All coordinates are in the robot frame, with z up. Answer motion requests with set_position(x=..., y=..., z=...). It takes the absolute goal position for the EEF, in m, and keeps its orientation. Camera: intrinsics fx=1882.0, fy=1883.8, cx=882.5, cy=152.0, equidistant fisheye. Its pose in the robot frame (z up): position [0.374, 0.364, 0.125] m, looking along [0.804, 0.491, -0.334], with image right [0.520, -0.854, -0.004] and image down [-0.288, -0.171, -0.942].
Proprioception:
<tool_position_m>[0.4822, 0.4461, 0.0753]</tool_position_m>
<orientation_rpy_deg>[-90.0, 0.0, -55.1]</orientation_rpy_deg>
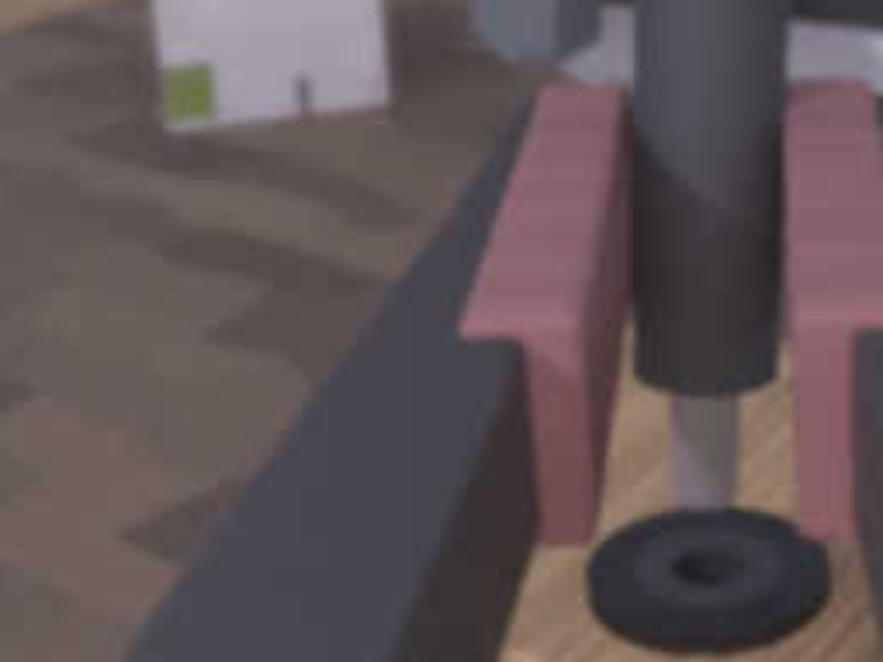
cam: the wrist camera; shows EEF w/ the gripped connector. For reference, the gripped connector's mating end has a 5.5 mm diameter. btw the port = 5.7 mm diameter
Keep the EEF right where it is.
set_position(x=0.4822, y=0.4461, z=0.0753)
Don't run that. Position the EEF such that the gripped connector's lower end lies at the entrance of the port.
set_position(x=0.4809, y=0.4451, z=0.0704)
